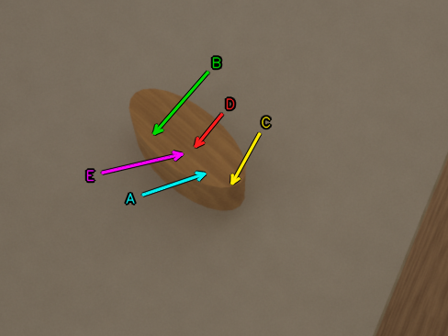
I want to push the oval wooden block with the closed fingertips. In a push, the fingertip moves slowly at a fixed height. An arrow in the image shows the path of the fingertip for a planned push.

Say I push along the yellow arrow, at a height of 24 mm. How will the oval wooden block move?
It slides, and turns clockwise by about 25° (seen from above).
